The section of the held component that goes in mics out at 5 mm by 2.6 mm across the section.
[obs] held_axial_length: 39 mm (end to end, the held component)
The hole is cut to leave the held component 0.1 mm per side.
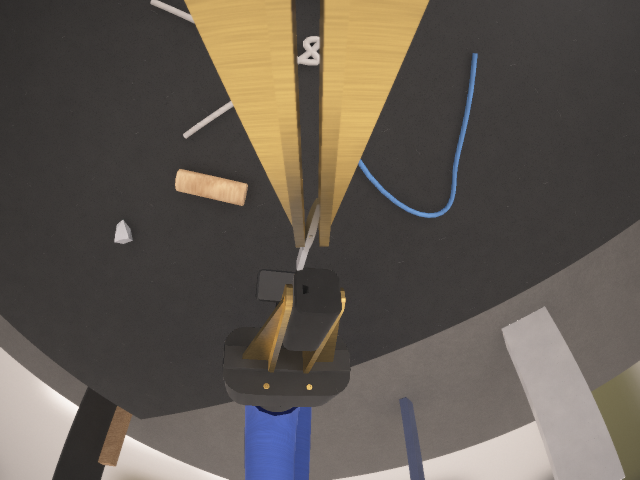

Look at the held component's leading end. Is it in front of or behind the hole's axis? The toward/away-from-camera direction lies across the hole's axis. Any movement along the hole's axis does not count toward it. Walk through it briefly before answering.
Tip at (299, 266), hole at (305, 289)
Gap along the axis ≈ 20.8 mm
Pushed straight in, it lands at (292, 290)
Its miss has a component of 4.5 px toward the viewer
Scale that way ≈ 1.77 px/mm
Offset = 4.5 / 1.77 = 2.5 mm
So: In front
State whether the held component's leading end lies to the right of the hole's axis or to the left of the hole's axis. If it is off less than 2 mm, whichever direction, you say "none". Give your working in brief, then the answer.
Tip at (299, 266), hole at (305, 289)
Gap along the axis ≈ 20.8 mm
Pushed straight in, it lands at (292, 290)
Its miss has a component of 12.2 px to the left
Scale that way ≈ 2.08 px/mm
Offset = 12.2 / 2.08 = 5.9 mm
So: Left
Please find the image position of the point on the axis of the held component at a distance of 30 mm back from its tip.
(313, 219)
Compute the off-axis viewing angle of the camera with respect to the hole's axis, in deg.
31°
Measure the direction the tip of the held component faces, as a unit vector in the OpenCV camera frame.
[-0.21, 0.61, 0.76]
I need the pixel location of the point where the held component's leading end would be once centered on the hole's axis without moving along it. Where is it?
(314, 265)
